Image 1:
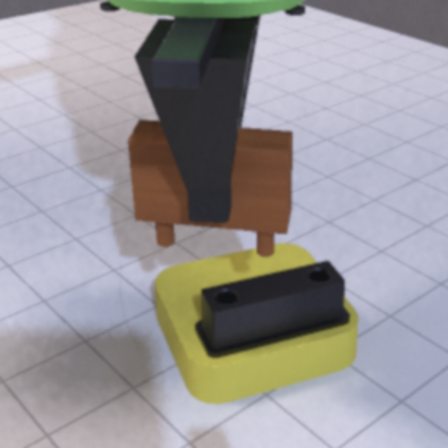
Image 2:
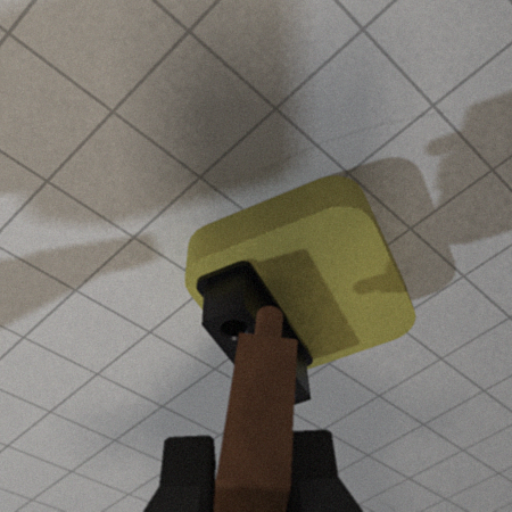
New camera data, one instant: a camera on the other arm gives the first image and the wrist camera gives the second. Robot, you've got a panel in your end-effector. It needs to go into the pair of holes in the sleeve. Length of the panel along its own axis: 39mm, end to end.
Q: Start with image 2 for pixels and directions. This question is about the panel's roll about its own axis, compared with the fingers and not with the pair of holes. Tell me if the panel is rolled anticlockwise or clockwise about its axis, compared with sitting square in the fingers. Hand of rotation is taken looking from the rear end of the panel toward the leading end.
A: clockwise

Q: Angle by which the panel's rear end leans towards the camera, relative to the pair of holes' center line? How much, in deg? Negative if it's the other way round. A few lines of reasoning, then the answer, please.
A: Leading end at (264, 358)
30 mm back along its center line: (249, 496)
If it were straight, that would be at (271, 496)
The difference has a component of 0.3 px nearer to the camera
At about 2.83 px/mm, that's 0.3 / 2.83 = 0.1 mm
Its rear end leans asin(0.1 / 30) = 0° that way
Answer: 0

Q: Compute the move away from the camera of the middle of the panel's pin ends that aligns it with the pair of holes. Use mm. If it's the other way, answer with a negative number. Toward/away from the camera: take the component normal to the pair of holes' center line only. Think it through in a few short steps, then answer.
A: Image 2: leading end at (264, 358), pair of holes at (259, 363)
Image 1: leading end at (215, 247), pair of holes at (273, 285)
Let g be the gap along the axis, d the offset away from image 2's camera, and s the offset to the right in image 2
s ≈ 1.1 mm
In image 2 it looks -1.1 mm out along the axis: 0.79 g + 0.61 d = -1.1
In image 1 it looks -17.3 mm across the axis (right is positive): 1.0 d + 0.01 s = -17.3
Solving: g = 12.0 mm, d = -17.3 mm
Answer: 17.3

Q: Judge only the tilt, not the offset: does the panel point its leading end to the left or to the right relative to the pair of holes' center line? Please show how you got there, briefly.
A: Leading end at (264, 358)
30 mm back along its center line: (249, 496)
If it were straight, that would be at (271, 496)
The difference has a component of 22.4 px to the left
At about 5.54 px/mm, that's 22.4 / 5.54 = 4.0 mm
Its rear end leans asin(4.0 / 30) = 8° that way, so its leading end points to the right
Answer: right

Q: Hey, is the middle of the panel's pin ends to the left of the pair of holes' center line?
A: no

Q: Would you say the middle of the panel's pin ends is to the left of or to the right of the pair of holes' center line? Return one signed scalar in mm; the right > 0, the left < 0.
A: 1.1

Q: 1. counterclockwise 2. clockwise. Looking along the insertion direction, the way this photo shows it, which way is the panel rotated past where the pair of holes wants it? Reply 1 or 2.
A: 2
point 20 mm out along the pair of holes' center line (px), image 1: (274, 226)
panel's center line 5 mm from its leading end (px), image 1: (214, 234)
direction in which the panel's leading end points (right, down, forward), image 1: [0.00, 0.88, 0.48]
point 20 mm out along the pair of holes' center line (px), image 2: (263, 436)
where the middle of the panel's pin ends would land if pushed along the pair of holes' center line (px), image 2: (262, 318)
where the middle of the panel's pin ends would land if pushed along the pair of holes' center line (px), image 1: (215, 281)
